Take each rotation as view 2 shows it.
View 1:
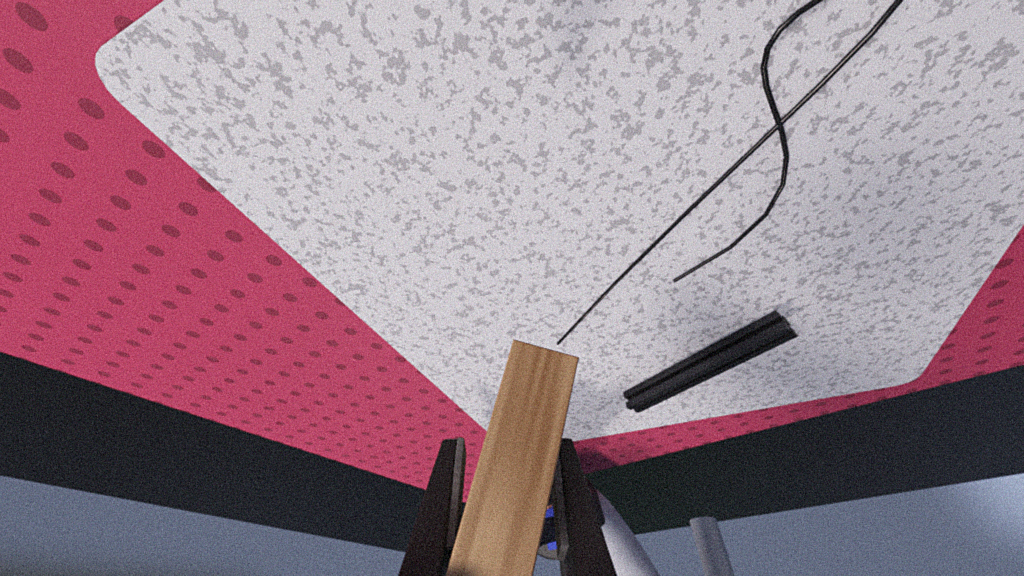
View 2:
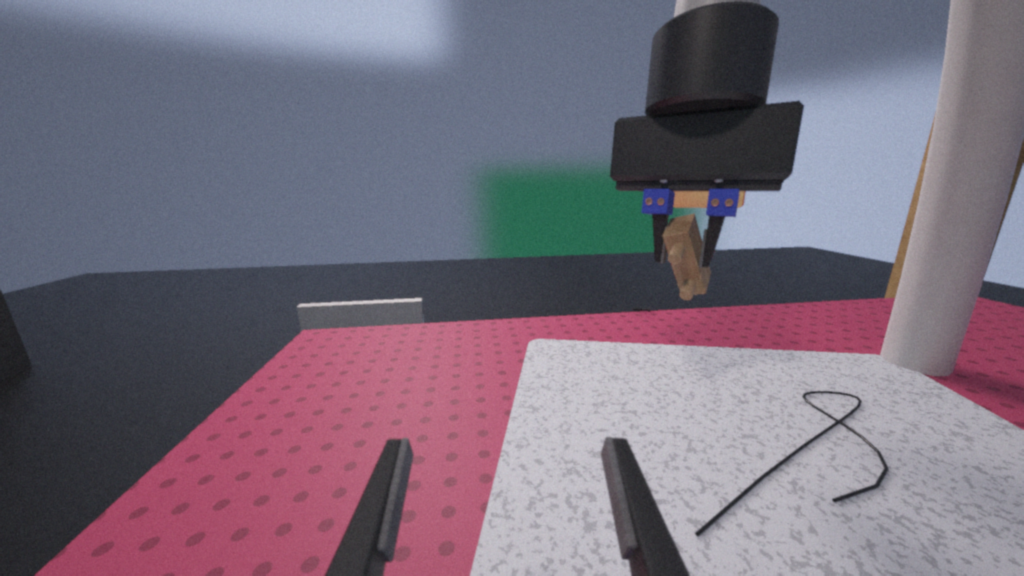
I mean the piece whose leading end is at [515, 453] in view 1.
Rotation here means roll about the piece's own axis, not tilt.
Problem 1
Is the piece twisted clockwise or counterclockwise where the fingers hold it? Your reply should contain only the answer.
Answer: Counterclockwise
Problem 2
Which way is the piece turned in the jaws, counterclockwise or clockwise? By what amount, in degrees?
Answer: Counterclockwise, 16°
